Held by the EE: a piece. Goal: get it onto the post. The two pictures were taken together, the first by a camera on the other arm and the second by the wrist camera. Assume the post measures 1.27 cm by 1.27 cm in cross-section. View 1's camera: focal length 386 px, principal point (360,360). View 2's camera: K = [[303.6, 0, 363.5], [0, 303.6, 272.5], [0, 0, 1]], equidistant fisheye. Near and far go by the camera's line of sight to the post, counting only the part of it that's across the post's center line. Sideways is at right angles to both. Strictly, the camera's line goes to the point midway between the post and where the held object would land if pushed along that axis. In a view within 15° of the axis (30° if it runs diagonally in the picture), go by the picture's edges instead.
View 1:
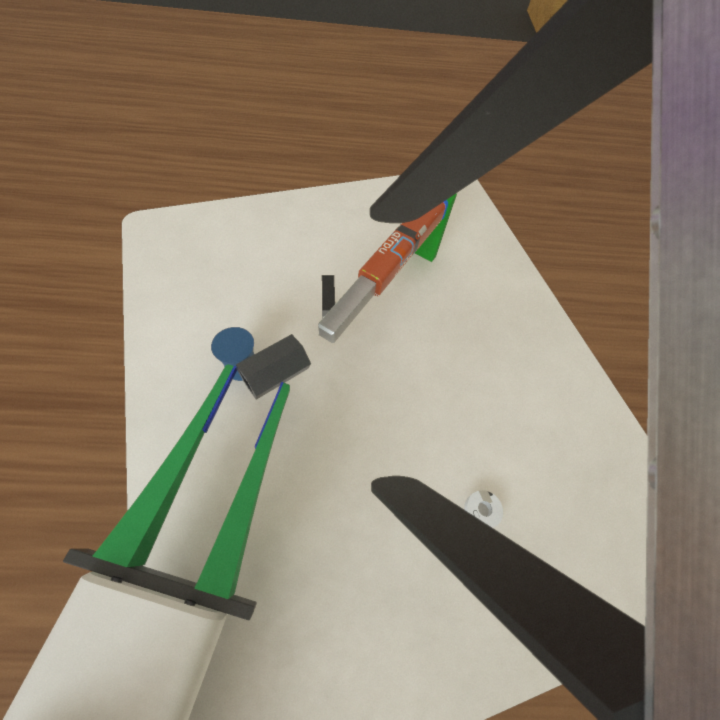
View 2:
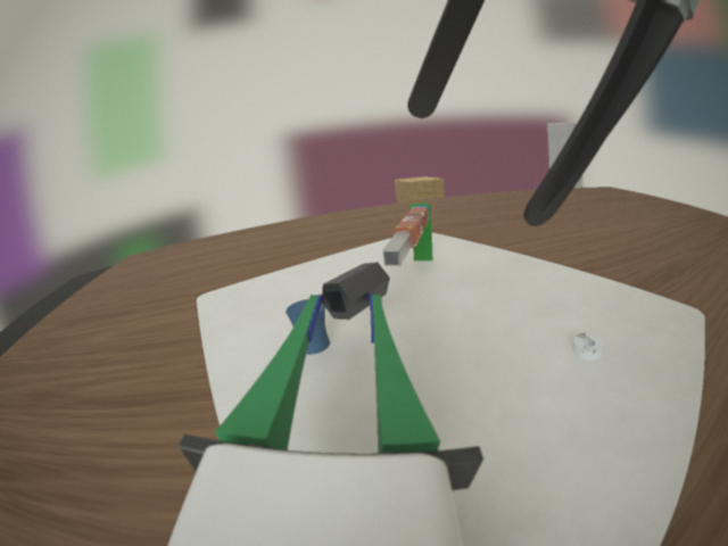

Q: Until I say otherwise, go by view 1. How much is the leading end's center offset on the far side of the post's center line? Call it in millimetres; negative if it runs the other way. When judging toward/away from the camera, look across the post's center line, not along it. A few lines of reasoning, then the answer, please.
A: View 1: leading end at (300,351), post at (324,335)
View 2: leading end at (374,278), post at (391,258)
Let g be the gap along the axis, d the offset away from view 1's camera, and s the offset to the right in view 1
s ≈ -4.9 mm
In view 1 it looks 18.3 mm out along the axis: 0.9 g + 0.43 d = 18.3
In view 2 it looks 17.5 mm out along the axis: 0.4 g + 0.89 d - 0.23 s = 17.5
Solving: g = 14.7 mm, d = 11.8 mm
Answer: +11.8
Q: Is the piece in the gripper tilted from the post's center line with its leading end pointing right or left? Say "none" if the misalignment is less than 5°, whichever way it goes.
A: Right
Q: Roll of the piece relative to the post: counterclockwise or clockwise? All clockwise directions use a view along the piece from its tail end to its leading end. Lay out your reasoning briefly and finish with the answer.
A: Across its leading end, its midline runs from (290,340) to (310,363)
Matched to the post, that would run from (290,338) to (311,365)
So it's rolled about 12° counterclockwise
Answer: Counterclockwise
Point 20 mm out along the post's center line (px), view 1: (305,357)
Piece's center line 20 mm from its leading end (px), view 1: (273,367)
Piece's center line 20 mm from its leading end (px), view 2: (356,289)
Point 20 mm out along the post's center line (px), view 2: (384,268)
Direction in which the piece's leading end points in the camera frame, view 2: [0.60, -0.33, 0.72]
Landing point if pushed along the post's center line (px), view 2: (380,270)
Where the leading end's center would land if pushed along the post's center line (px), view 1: (314,335)
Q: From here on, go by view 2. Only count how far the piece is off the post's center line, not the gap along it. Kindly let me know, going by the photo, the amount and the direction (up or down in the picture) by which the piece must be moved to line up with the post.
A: Up, 10.1 mm
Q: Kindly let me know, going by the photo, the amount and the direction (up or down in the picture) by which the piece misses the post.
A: Down, 10.1 mm
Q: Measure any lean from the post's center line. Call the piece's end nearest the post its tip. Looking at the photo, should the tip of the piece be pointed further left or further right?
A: It should be pointed further left.
